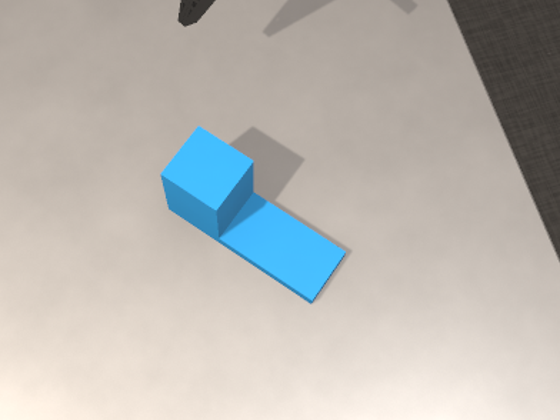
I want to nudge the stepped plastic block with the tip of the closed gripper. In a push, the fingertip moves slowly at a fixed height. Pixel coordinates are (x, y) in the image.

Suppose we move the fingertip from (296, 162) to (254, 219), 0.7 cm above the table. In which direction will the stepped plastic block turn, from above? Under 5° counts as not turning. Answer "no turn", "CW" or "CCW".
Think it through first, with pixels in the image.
In the image, it goes mostly down.
The center of mass is at (224, 198). Projected to the push's height, it's at (225, 209).
The push's line passes right of the center of mass.
Pushing down, right of the center of mass, turns it clockwise.
Answer: CW
